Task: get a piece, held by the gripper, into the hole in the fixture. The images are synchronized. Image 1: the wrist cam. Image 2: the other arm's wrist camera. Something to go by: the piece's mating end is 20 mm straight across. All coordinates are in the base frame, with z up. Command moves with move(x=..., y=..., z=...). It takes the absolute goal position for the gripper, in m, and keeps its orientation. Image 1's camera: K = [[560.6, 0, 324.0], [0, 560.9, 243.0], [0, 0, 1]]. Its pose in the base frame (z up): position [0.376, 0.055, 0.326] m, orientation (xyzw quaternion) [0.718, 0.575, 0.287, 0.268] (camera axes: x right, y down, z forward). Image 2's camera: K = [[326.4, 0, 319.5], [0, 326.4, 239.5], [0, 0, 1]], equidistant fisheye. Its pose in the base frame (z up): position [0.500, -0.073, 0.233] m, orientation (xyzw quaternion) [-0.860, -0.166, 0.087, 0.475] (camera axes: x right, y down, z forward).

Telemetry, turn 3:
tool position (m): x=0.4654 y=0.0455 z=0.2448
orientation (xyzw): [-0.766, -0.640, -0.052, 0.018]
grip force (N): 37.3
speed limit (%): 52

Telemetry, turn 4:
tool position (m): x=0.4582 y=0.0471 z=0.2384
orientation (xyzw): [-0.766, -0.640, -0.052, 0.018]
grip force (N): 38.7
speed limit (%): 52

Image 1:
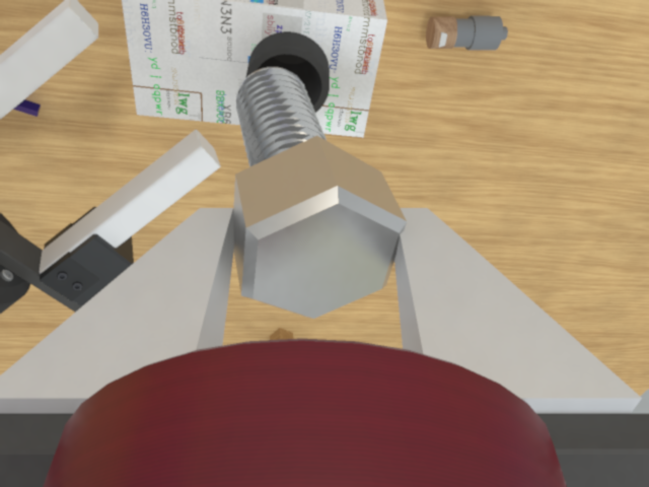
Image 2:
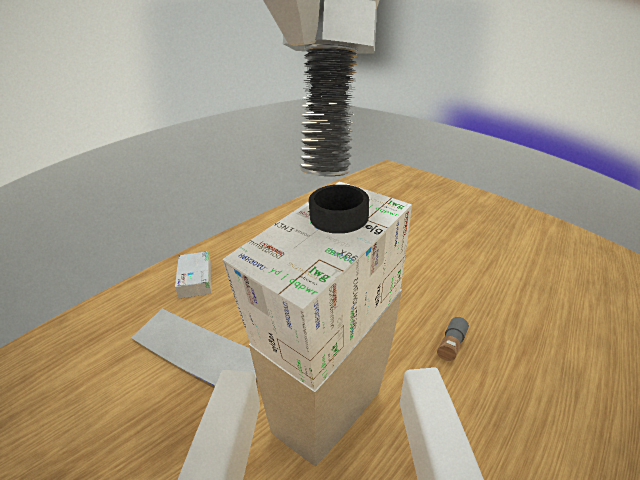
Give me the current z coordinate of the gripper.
0.2384

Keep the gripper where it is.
move(x=0.4582, y=0.0471, z=0.2384)

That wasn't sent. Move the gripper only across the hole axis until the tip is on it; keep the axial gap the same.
move(x=0.4624, y=0.0504, z=0.2388)

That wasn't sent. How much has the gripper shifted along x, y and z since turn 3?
x=-0.0072 y=0.0016 z=-0.0064
